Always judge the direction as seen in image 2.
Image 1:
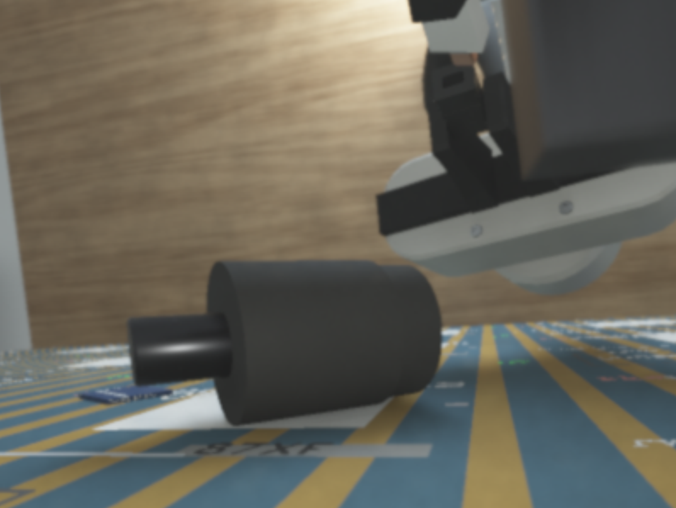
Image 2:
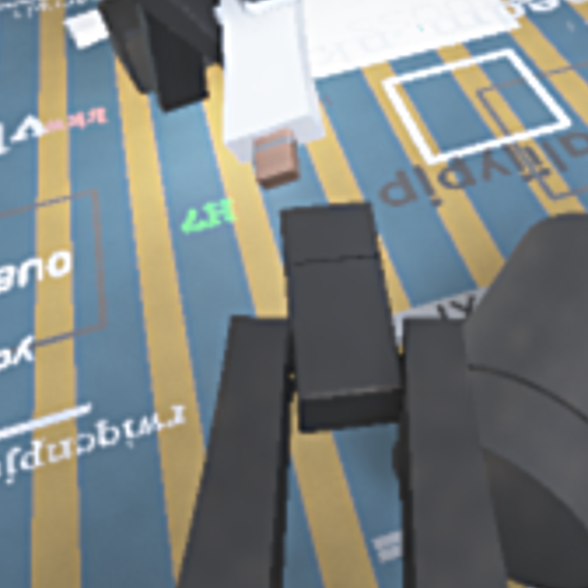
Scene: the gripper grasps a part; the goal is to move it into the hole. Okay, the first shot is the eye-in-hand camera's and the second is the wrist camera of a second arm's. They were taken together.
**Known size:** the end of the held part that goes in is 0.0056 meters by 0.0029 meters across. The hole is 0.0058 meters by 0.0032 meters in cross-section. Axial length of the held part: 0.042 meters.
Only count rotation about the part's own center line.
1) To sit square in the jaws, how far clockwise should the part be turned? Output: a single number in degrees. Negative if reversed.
22.2
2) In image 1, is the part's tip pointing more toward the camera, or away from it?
away
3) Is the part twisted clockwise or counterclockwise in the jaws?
counterclockwise
